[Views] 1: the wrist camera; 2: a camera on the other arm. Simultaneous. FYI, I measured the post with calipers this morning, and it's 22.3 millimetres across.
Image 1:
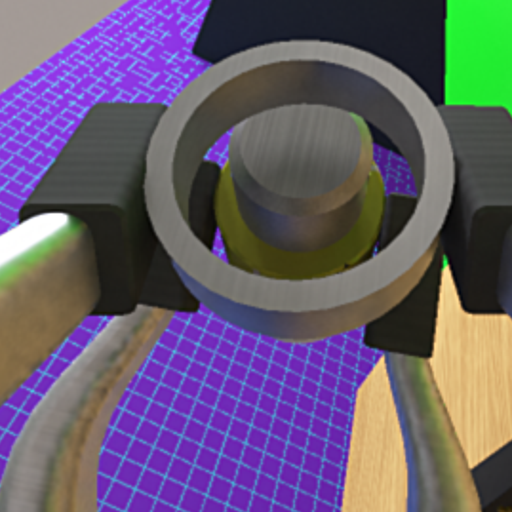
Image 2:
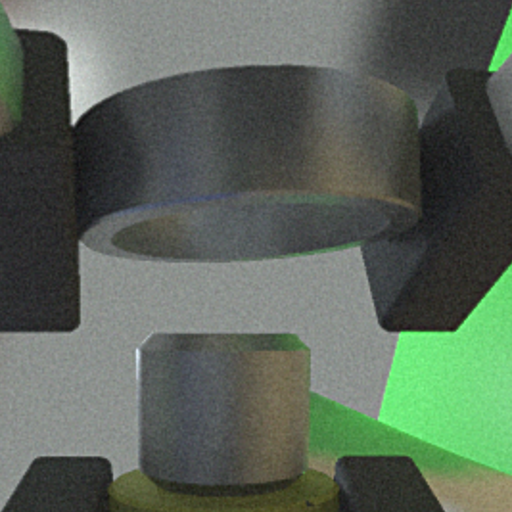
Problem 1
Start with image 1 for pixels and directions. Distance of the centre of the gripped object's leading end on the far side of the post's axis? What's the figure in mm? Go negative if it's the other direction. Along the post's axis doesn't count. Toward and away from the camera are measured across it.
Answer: -13.5
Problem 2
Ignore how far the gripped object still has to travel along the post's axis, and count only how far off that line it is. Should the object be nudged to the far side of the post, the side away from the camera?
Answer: Yes
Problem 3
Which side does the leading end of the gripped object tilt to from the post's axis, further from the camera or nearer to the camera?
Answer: nearer
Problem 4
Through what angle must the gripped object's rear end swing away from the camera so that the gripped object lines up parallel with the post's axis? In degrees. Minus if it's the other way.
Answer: -3
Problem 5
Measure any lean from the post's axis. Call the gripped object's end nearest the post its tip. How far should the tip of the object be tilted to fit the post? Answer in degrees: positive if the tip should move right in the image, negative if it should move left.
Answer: -3°
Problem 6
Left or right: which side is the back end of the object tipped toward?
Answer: Left
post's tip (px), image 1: (300, 142)
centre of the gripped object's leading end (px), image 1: (302, 197)
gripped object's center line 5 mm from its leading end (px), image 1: (300, 178)
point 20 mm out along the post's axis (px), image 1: (301, 65)
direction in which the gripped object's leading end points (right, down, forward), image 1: [0.02, 0.59, 0.81]
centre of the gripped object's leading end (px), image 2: (249, 236)
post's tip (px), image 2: (223, 333)
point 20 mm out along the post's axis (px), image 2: (223, 169)
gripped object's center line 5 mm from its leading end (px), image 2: (246, 188)
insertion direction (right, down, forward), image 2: [0.00, 0.99, 0.15]
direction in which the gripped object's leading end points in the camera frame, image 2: [0.06, 0.99, 0.10]
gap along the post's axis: 10.2 mm
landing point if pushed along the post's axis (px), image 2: (249, 333)
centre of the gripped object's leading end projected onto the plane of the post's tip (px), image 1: (302, 227)
